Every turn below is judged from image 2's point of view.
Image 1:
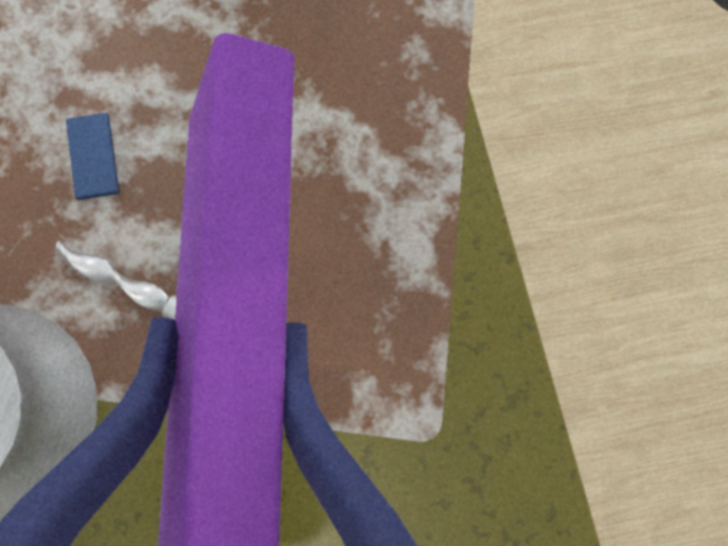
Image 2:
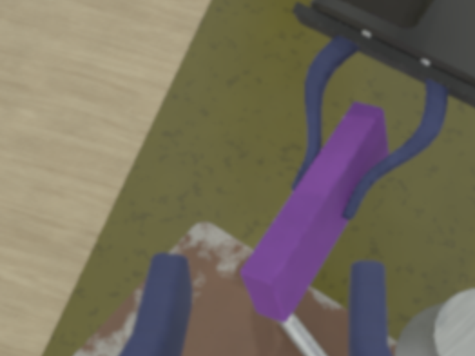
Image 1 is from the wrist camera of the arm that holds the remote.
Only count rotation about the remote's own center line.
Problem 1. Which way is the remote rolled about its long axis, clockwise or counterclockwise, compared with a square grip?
counterclockwise
